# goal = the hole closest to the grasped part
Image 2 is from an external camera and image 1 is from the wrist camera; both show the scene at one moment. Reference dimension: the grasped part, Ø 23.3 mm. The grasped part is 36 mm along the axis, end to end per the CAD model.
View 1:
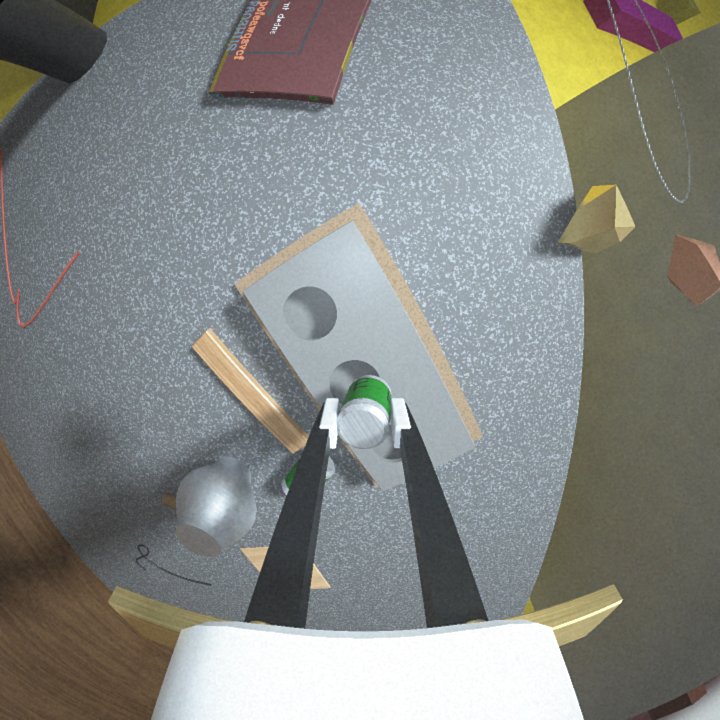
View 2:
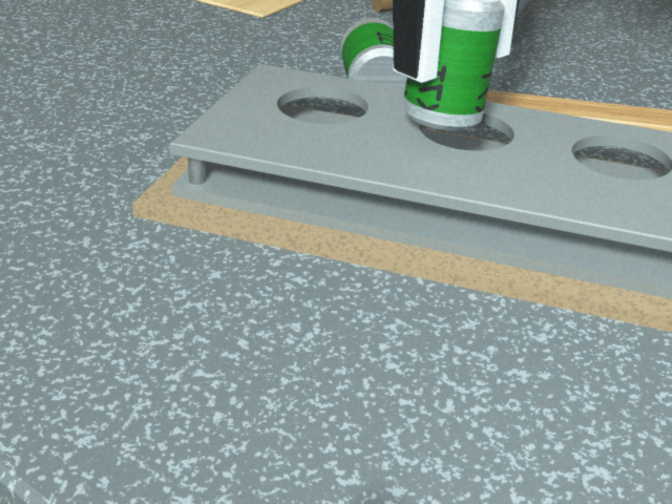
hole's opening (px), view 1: [354, 384]
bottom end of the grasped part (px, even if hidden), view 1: [369, 393]
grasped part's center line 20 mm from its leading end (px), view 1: [365, 411]
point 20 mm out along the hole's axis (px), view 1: [353, 400]
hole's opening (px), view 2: [466, 129]
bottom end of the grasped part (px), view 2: [440, 118]
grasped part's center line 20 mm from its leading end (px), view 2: [453, 51]
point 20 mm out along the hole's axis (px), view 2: [475, 65]
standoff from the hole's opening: 4.4 mm
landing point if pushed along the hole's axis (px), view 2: [439, 132]
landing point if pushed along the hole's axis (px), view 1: [369, 390]

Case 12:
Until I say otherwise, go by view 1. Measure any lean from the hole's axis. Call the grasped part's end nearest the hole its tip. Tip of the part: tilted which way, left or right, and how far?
7° to the right

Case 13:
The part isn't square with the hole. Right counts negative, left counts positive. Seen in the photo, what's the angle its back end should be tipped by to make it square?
-7°

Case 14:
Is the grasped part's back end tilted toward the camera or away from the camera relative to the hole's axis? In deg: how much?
0°

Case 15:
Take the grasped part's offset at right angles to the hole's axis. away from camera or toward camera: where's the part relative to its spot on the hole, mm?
away from camera, 3.4 mm

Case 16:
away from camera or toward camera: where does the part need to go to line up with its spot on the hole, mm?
toward camera, 3.4 mm

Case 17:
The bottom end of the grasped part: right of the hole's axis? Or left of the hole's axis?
right

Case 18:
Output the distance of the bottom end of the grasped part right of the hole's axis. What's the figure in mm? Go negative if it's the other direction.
8.1

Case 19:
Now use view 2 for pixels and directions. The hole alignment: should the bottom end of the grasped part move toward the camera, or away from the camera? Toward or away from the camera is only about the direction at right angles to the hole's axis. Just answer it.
away

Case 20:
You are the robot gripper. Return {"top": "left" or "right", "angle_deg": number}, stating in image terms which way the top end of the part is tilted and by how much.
{"top": "right", "angle_deg": 4}
